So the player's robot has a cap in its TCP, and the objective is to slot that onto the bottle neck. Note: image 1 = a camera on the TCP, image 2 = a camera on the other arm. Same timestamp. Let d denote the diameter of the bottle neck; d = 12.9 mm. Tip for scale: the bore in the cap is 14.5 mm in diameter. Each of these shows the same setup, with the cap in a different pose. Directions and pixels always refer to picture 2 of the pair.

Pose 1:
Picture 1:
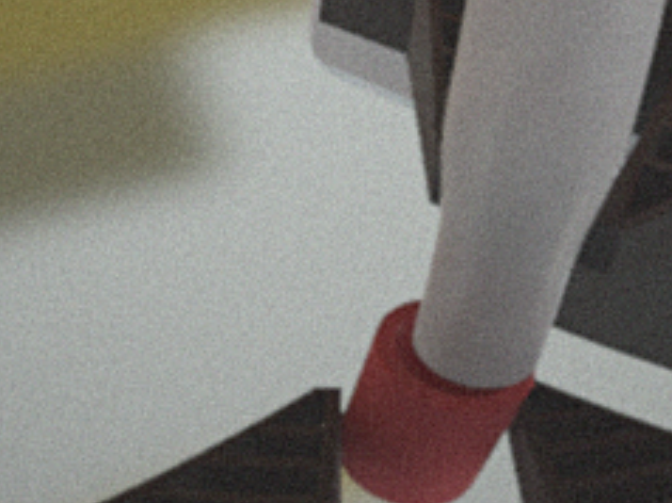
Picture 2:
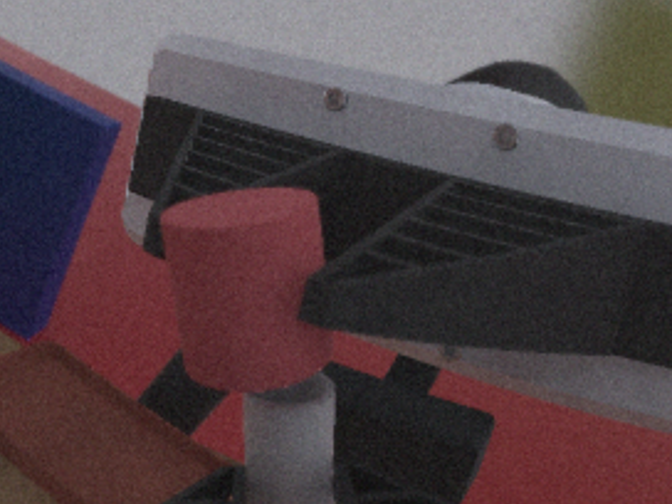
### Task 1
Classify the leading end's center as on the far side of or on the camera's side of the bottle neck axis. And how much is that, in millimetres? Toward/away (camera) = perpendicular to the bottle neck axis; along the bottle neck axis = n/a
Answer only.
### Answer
7.0 mm to the camera's side

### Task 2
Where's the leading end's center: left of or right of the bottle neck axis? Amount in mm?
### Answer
3.9 mm left
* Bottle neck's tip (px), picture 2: [289, 386]

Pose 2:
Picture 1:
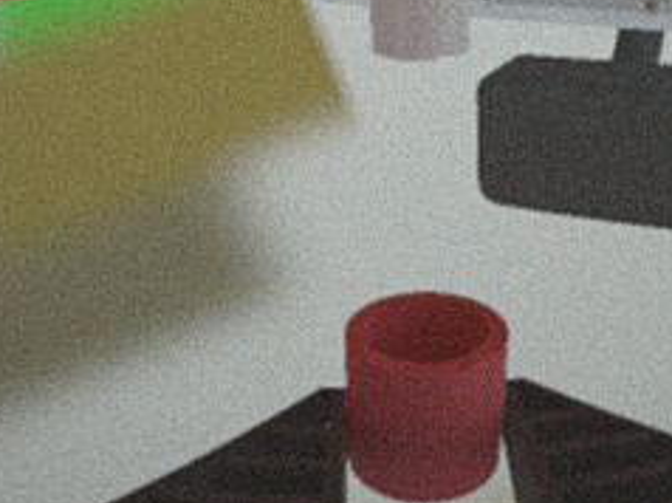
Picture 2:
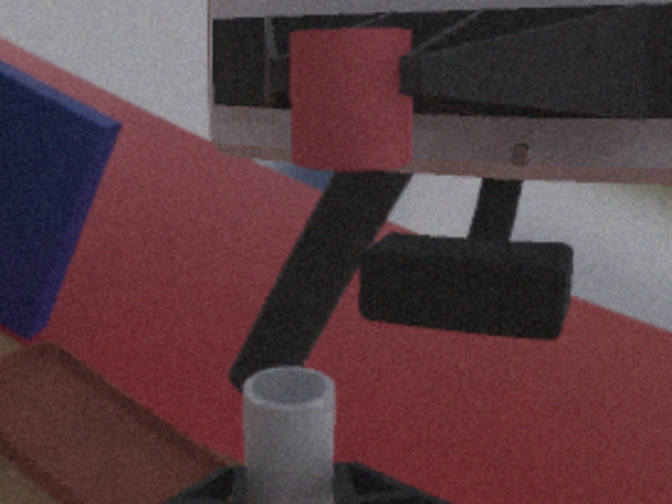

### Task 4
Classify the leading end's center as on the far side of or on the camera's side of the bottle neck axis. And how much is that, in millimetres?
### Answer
18.8 mm to the far side

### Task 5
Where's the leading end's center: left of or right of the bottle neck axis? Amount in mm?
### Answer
8.9 mm right
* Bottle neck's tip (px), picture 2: [289, 386]

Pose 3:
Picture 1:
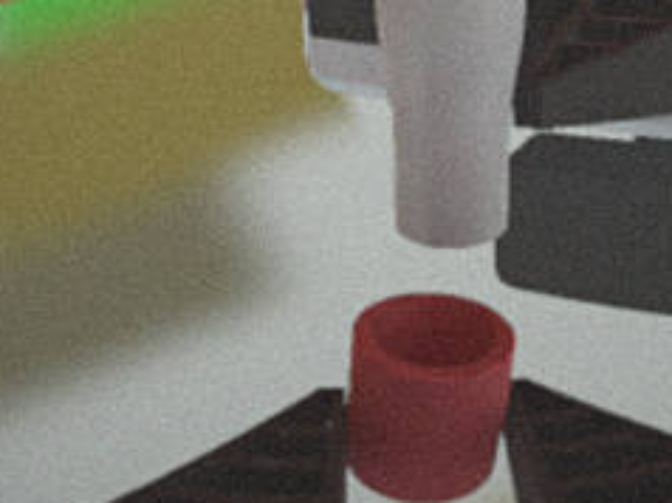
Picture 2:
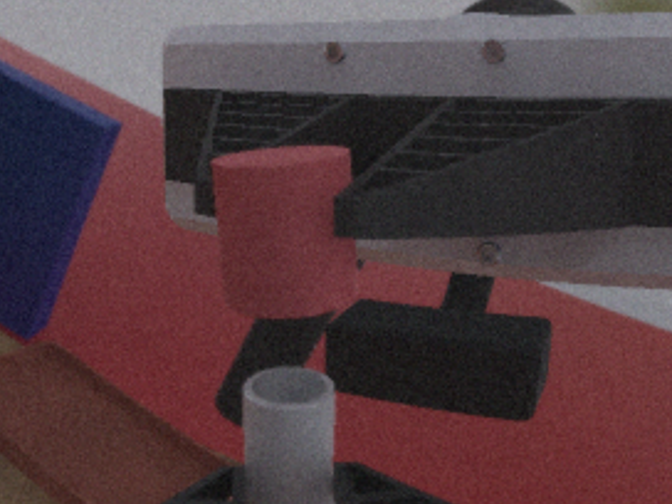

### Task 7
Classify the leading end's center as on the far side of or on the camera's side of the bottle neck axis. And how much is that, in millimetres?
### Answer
4.8 mm to the far side

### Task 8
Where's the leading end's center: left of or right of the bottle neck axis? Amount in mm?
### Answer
0.3 mm right
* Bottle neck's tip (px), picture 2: [289, 386]

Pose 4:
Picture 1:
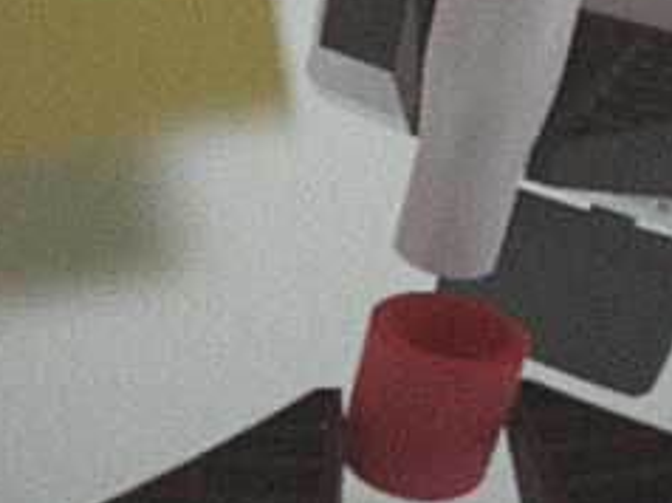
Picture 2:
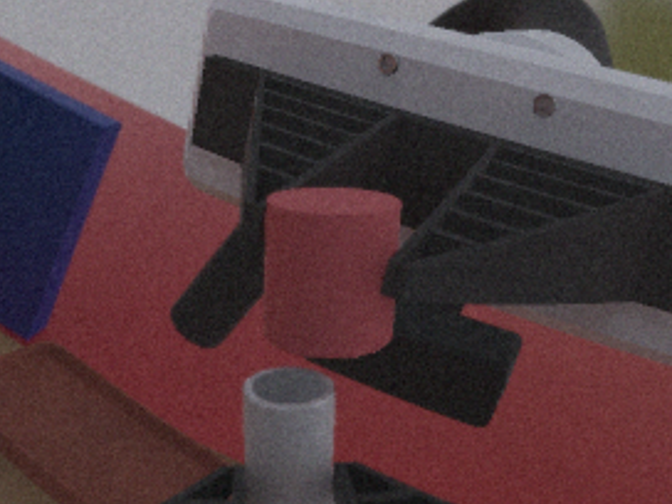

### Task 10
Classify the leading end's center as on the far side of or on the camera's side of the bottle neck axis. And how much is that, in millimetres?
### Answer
6.9 mm to the far side

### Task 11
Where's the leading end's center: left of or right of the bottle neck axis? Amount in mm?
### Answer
5.4 mm right
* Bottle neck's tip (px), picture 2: [289, 386]

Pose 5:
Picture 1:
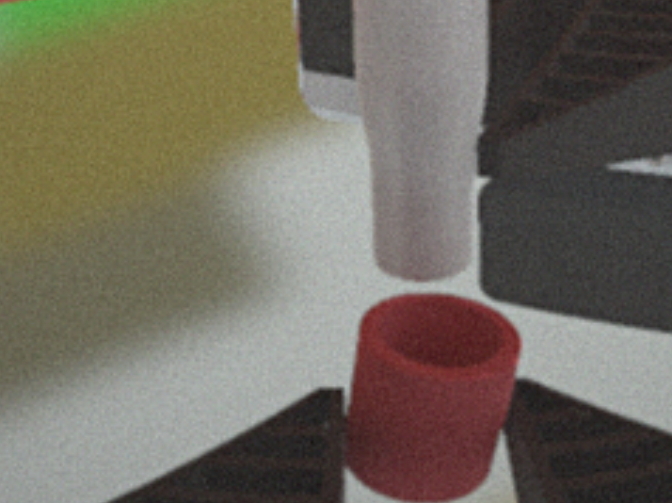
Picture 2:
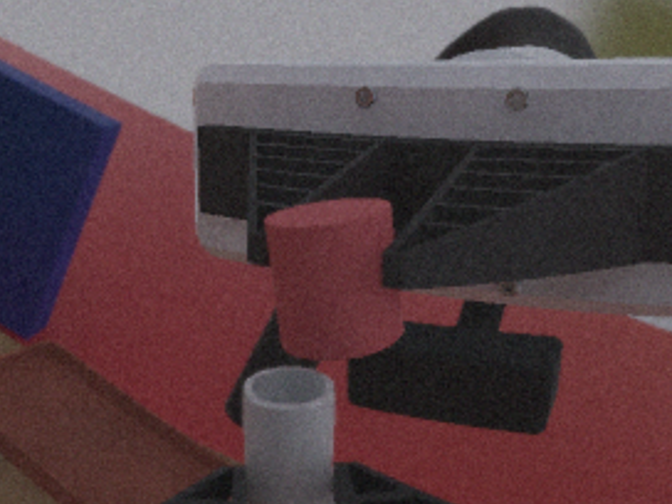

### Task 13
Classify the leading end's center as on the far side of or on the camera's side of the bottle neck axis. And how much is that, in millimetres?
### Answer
11.9 mm to the far side

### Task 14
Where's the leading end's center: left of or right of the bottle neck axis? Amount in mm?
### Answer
7.7 mm right
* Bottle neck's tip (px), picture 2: [289, 386]
